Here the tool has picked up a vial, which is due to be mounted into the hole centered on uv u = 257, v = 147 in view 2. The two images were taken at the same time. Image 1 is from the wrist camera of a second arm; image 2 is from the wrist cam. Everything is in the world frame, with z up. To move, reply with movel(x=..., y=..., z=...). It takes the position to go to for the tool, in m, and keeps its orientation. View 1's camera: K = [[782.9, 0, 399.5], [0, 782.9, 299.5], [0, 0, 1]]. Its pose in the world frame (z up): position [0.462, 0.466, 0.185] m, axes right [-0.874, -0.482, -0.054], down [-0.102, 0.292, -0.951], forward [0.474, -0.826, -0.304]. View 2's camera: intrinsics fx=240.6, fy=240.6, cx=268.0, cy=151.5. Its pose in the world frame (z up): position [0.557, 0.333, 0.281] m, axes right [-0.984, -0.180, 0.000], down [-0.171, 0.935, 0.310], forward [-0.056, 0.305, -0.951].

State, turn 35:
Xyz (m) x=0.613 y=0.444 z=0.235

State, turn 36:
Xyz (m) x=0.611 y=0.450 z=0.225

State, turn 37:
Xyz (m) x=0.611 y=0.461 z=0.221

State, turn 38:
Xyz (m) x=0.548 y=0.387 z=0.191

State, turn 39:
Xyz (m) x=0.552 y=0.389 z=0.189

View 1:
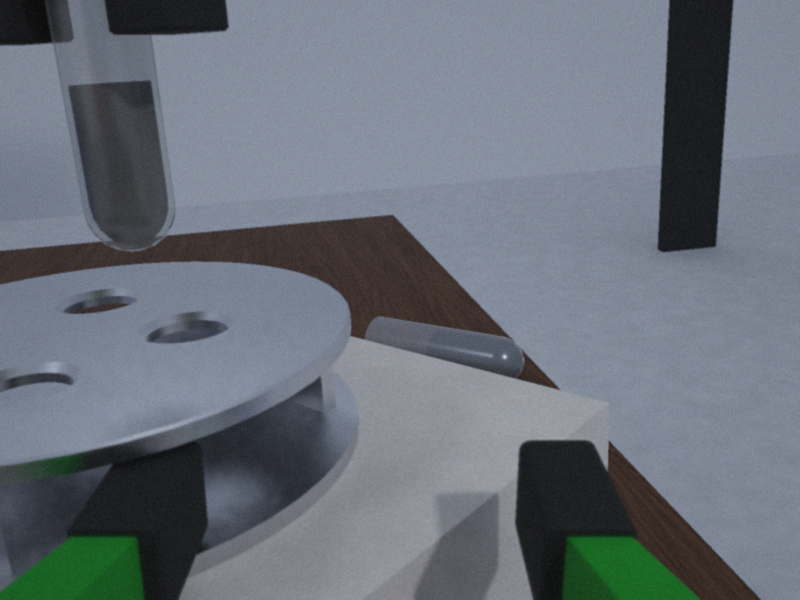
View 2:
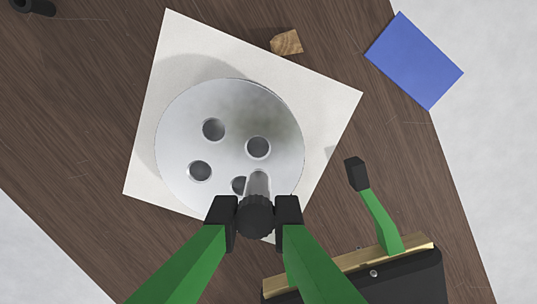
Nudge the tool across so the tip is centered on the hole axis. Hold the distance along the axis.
movel(x=0.555, y=0.378, z=0.189)
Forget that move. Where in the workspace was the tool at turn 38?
x=0.548 y=0.387 z=0.191
